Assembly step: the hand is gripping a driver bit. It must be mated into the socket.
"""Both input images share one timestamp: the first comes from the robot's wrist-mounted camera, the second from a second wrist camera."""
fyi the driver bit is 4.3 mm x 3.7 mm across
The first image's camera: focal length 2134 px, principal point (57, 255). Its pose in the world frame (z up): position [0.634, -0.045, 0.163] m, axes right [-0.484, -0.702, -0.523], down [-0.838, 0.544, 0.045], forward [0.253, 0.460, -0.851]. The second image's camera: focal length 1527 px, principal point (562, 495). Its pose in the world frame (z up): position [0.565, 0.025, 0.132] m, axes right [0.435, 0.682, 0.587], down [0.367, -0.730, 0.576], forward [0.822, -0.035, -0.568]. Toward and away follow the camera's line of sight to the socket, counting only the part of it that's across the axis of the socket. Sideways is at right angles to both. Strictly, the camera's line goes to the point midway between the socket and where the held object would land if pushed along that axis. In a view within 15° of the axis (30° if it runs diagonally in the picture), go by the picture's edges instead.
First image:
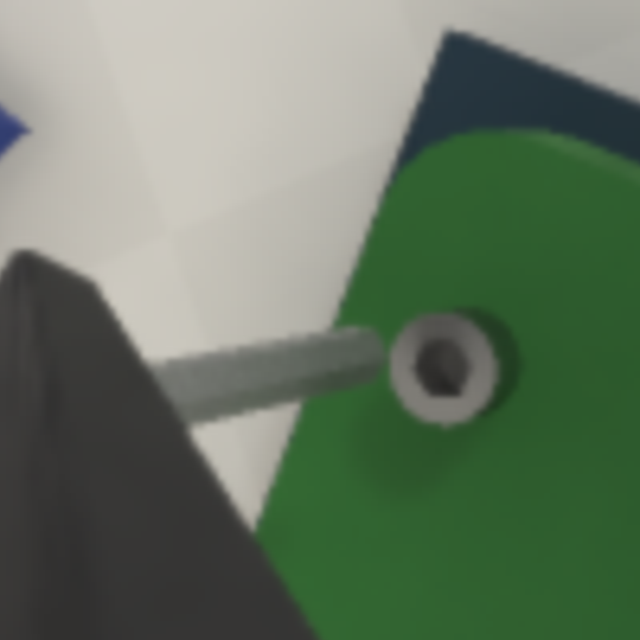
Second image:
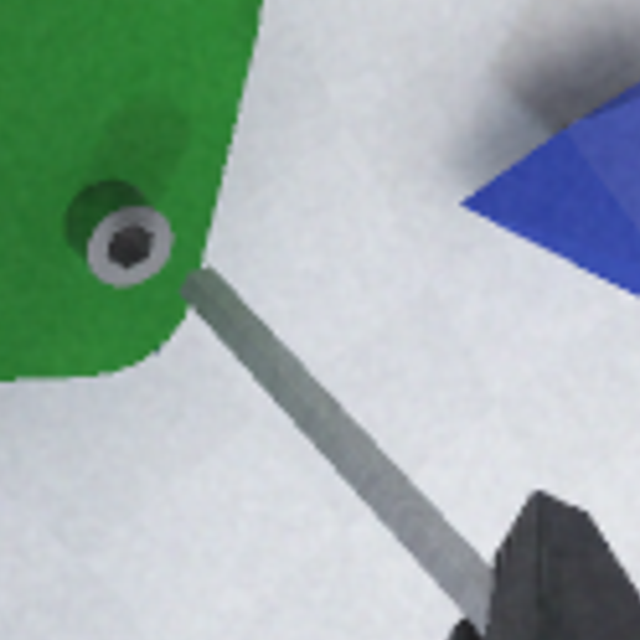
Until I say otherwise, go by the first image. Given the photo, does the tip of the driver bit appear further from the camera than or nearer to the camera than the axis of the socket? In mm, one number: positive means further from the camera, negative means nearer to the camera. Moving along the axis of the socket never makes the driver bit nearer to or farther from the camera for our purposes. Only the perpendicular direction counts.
+2.8
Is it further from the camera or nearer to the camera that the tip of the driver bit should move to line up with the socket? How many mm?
nearer, 2.8 mm
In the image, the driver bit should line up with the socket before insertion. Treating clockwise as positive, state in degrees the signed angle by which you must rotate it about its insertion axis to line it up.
-12°
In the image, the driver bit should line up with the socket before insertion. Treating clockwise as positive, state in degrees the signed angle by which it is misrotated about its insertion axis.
+12°
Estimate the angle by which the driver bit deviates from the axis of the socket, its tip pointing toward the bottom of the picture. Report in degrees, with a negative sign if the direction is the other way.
0
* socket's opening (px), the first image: (441, 368)
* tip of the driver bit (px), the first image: (362, 354)
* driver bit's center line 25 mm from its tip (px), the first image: (193, 390)
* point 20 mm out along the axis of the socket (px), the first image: (325, 396)
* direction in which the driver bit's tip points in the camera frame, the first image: [0.52, -0.04, 0.85]
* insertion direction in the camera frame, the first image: [0.52, -0.04, 0.85]
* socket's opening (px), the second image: (130, 246)
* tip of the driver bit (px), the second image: (200, 285)
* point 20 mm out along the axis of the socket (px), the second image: (234, 365)
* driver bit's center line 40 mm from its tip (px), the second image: (446, 556)
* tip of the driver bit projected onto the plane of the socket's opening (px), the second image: (166, 248)
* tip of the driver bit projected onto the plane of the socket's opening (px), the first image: (399, 346)
